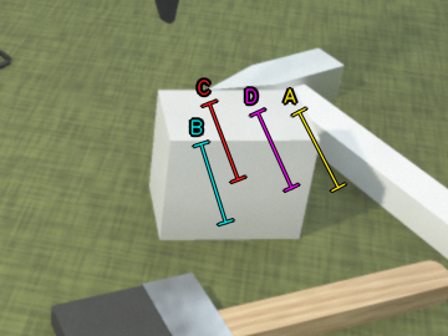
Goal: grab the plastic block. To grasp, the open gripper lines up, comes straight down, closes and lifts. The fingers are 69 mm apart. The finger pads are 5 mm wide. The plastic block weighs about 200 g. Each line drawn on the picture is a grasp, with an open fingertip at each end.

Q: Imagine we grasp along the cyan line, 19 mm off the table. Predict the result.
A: It's held firmly, and lifts cleanly.
